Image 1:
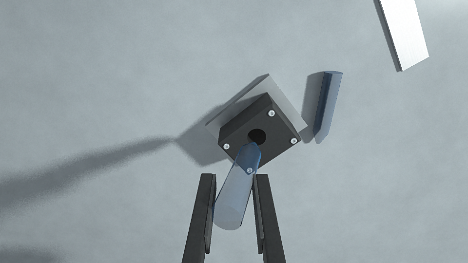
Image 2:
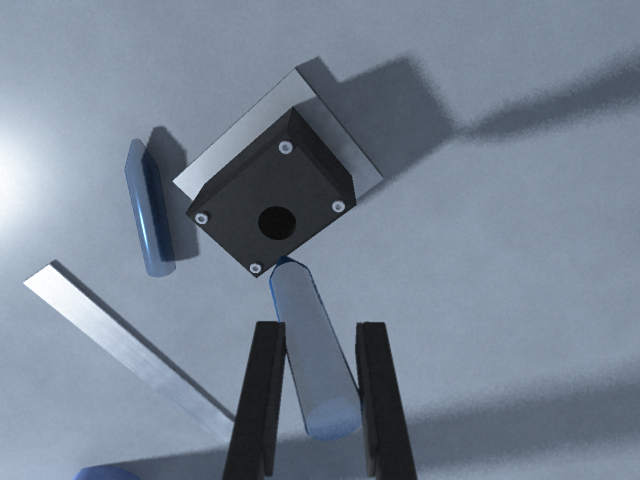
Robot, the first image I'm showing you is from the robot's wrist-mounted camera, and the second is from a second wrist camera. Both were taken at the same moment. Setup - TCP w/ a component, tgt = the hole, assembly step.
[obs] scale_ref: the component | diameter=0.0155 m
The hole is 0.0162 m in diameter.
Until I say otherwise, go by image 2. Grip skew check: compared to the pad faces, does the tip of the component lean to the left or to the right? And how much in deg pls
Left, 14°
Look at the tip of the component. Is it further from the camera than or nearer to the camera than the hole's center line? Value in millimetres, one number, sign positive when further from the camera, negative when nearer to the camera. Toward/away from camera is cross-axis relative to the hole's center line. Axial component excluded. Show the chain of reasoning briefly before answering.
Image 2: tip at [283, 259], hole at [277, 223]
Image 1: tip at [253, 144], hole at [256, 137]
Let g be the gap along the axis, d the offset away from image 2's camera, and s the offset to the right in image 2
s ≈ 5.1 mm
In image 2 it looks 13.2 mm out along the axis: 0.47 g + 0.88 d - 0.03 s = 13.2
In image 1 it looks 4.6 mm out along the axis: 0.46 g - 0.81 d - 0.36 s = 4.6
Solving: g = 21.0 mm, d = 4.0 mm
Answer: +4.0
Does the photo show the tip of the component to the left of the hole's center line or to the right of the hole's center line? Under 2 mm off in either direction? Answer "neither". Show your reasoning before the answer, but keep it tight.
Tip at [283, 259], hole at [277, 223]
Gap along the axis ≈ 20.8 mm
Pushed straight in, it lands at [287, 233]
Its miss has a component of 12.0 px to the right
Scale that way ≈ 2.35 px/mm
Offset = 12.0 / 2.35 = 5.1 mm
Answer: Right
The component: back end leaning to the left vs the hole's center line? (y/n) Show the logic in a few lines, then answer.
Tip at [283, 259]
50 mm back along its center line: [313, 351]
If it were straight, that would be at [269, 354]
The difference has a component of 43.2 px to the right
At about 3.51 px/mm, that's 43.2 / 3.51 = 12.3 mm
Its back end leans asin(12.3 / 50) = 14° that way, so its tip points to the left
Answer: No
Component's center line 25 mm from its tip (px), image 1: [247, 161]
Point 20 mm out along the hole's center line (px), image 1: [259, 149]
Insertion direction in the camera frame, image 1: [0.01, -0.43, 0.90]
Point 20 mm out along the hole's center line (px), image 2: [272, 247]
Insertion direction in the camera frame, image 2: [0.01, -0.50, 0.87]
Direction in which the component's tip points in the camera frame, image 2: [-0.24, -0.49, 0.84]
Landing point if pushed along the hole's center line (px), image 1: [251, 132]
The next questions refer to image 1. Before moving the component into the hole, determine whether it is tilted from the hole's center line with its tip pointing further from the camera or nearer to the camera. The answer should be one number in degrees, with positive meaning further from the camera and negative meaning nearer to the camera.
+3
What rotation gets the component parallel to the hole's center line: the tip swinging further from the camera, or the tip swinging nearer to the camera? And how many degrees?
Nearer, 3°
